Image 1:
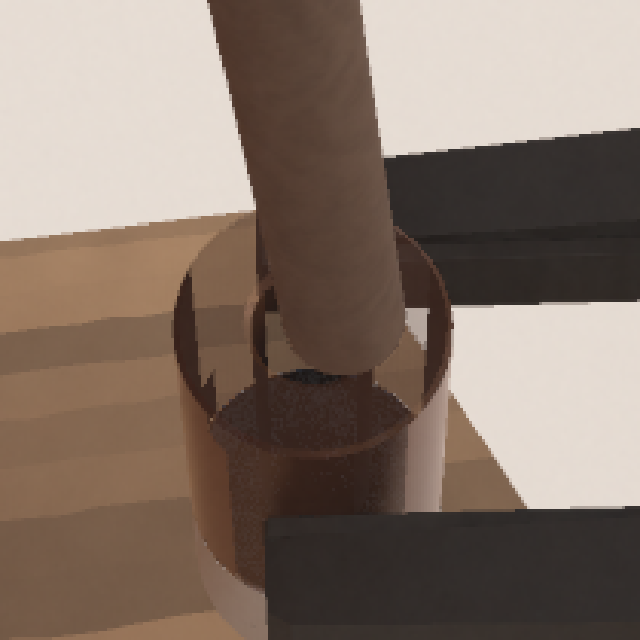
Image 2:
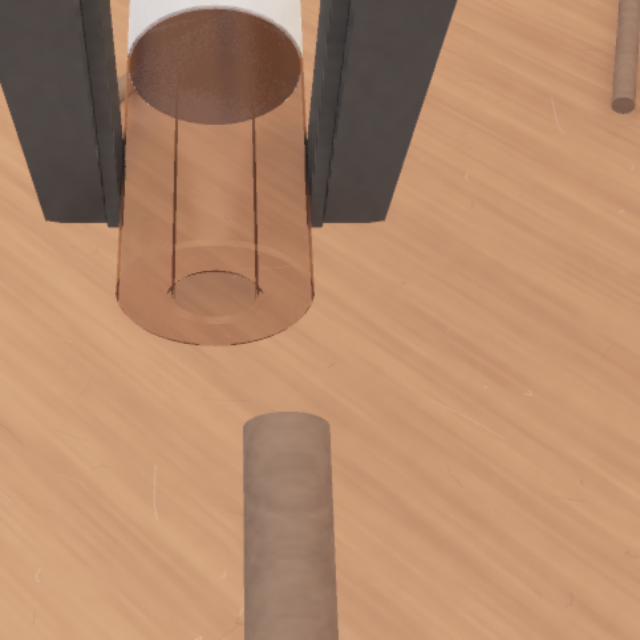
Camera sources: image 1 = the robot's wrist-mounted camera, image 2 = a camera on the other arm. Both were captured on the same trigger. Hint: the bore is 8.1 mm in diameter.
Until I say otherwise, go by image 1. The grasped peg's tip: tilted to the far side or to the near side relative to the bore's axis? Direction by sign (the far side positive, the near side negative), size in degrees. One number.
0
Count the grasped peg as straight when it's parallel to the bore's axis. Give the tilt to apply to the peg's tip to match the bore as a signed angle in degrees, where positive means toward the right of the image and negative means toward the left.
-5°
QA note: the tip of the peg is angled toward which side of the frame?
Right
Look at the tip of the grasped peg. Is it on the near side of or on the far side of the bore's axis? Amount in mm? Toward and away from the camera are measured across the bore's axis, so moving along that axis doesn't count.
Near side, 6.1 mm
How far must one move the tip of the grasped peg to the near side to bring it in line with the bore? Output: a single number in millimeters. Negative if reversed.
-6.1
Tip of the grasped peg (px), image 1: (344, 318)
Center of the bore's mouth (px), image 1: (312, 323)
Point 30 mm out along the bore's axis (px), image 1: (308, 104)
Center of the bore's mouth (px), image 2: (215, 298)
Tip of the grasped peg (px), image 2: (286, 428)
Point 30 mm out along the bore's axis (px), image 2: (215, 615)
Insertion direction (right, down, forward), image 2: [0.00, -0.84, 0.54]
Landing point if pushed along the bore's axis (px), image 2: (281, 288)
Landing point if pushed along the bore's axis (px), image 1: (344, 410)
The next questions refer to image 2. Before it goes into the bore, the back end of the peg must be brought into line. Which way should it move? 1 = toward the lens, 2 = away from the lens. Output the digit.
1
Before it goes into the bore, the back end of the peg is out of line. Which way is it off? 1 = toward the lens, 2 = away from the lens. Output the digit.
2
